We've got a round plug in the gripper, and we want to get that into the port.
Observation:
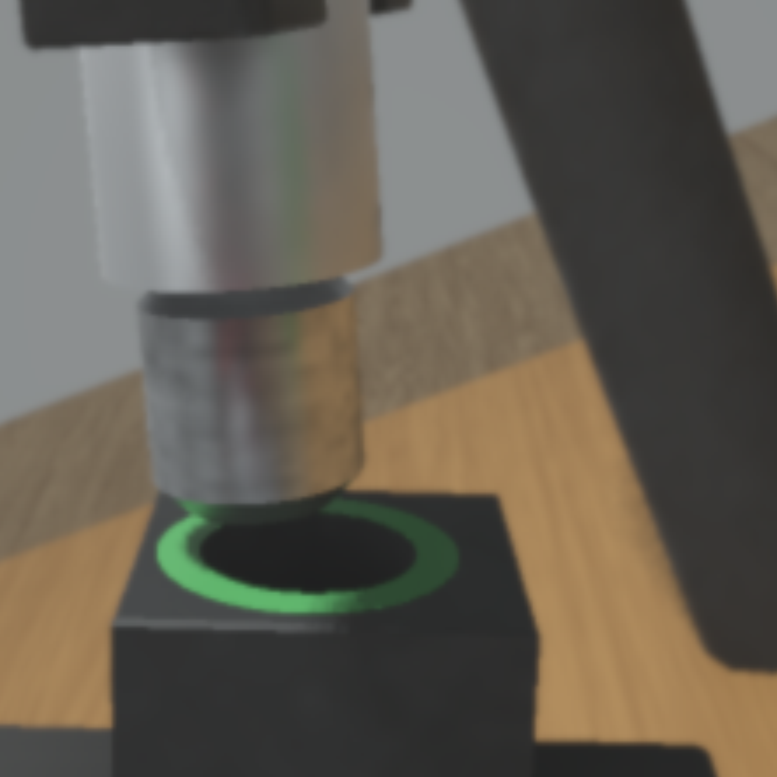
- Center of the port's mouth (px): (308, 550)
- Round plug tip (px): (261, 498)
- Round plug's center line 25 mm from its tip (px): (228, 66)
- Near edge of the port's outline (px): (309, 595)
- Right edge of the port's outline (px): (416, 552)
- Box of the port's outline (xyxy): [199, 511, 416, 595]
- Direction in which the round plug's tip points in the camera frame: [0.06, 0.98, 0.20]
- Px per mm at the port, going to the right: 17.0
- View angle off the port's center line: 68°
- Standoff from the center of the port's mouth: 3.1 mm
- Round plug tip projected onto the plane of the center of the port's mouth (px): (260, 547)
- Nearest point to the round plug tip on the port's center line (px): (309, 501)

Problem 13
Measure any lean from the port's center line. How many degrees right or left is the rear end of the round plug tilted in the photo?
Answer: 5° left.

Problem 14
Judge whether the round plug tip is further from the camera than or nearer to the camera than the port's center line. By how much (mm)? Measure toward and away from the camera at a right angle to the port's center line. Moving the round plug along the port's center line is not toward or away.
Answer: Further, 0.3 mm

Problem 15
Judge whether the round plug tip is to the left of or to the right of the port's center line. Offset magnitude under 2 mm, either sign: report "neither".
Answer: Left

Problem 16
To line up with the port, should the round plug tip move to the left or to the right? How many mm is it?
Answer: Right, 2.8 mm
